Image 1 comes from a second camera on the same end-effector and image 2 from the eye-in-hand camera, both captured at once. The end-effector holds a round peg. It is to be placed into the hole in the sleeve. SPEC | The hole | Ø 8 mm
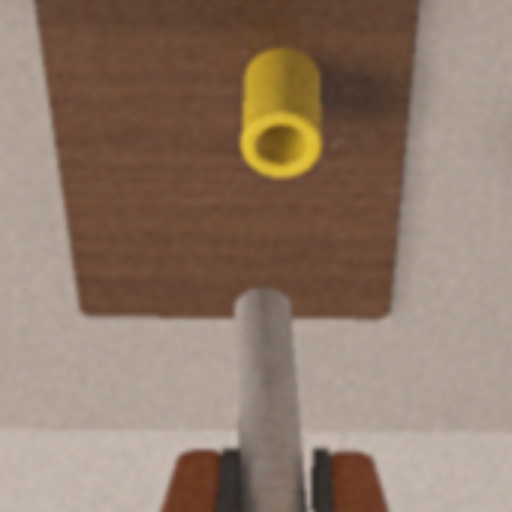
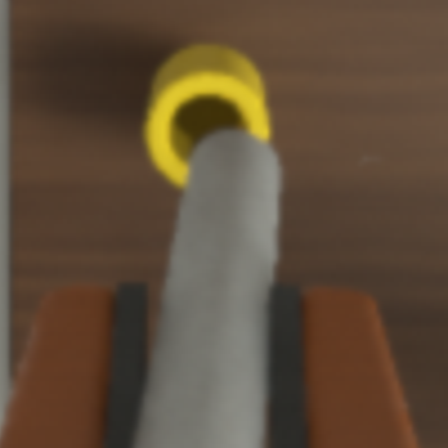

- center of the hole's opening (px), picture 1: [281, 146]
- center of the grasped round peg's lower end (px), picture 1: [262, 310]
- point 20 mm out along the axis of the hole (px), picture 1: [281, 229]
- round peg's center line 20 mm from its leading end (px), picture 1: [268, 406]
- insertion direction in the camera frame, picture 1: [-0.01, -0.67, 0.74]
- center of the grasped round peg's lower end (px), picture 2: [233, 173]
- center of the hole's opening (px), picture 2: [207, 133]
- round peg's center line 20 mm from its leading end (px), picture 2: [222, 263]
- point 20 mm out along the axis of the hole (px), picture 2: [206, 176]
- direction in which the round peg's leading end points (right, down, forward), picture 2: [0.04, -0.25, 0.97]
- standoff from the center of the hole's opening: 34 mm
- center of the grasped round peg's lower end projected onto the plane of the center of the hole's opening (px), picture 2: [231, 101]
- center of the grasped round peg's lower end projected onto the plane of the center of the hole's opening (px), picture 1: [266, 163]
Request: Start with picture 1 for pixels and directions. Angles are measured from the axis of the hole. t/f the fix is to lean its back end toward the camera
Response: false
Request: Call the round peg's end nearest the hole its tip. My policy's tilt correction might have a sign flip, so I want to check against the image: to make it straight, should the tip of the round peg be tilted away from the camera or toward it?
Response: The tip should be tilted toward the camera.
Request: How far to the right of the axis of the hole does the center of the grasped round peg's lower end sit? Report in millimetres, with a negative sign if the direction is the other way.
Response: -2
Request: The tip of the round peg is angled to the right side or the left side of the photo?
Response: It is angled to the left side.
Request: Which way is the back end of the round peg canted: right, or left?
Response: It's canted right.
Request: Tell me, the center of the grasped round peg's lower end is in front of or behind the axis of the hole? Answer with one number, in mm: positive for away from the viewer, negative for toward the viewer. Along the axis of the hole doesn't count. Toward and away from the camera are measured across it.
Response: +3
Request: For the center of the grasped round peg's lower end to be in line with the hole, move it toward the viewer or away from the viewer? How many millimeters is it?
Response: 3 mm toward
